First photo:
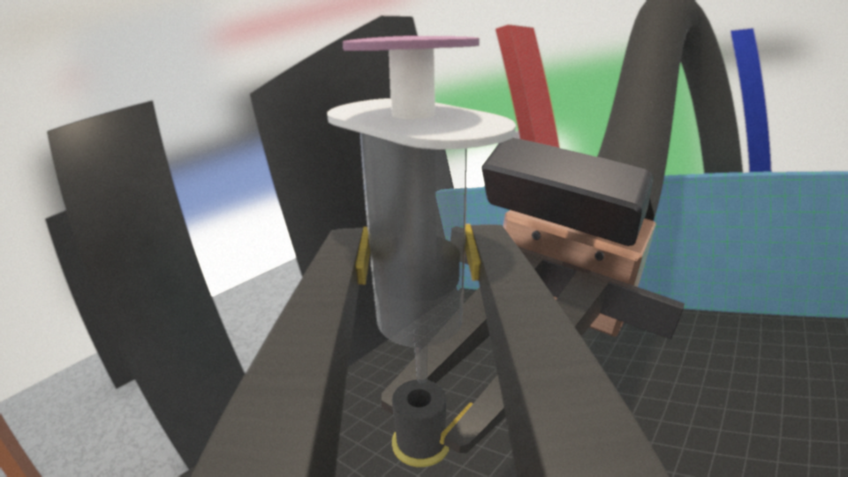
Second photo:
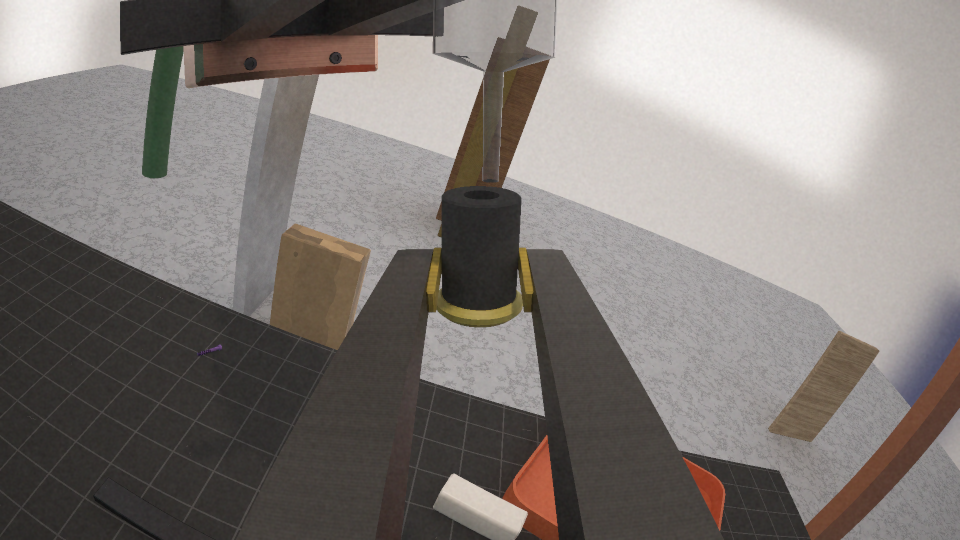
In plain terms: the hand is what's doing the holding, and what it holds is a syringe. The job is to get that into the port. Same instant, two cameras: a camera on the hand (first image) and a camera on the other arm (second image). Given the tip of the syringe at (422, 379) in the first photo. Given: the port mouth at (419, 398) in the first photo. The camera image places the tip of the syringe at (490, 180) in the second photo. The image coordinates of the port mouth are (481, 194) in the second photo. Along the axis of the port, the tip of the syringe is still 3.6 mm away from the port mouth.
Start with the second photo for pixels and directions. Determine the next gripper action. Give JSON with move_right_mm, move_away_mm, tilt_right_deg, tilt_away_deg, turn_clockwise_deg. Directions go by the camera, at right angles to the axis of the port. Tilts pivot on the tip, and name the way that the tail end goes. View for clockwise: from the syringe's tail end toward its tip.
{"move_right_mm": -1.6, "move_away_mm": 3.6, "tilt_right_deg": 0, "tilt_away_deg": 0, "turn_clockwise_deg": 0}
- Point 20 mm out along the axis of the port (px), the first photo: (416, 347)
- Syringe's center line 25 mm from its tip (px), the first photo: (419, 310)
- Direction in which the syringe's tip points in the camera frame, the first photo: [0.02, 0.88, 0.48]
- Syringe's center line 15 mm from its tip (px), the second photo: (492, 97)
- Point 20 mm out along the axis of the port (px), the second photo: (484, 89)
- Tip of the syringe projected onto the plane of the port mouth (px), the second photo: (489, 200)
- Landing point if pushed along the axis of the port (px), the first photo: (422, 388)
